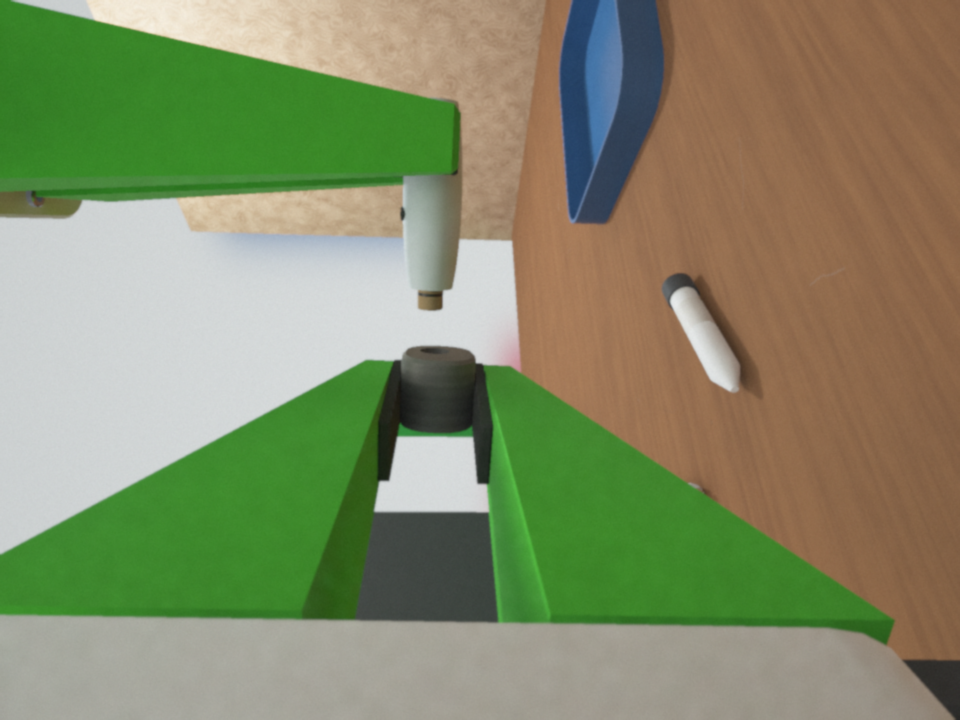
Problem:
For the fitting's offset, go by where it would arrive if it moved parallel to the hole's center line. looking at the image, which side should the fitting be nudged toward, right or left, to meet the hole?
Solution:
right
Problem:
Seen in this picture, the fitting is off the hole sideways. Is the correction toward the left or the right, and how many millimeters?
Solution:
Toward the right, 2 mm
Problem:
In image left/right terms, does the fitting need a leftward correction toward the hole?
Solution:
No
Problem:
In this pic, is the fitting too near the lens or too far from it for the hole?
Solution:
Too far
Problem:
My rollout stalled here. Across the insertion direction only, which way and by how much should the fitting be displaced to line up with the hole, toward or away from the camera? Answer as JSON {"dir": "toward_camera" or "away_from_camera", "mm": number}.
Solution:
{"dir": "toward_camera", "mm": 6}
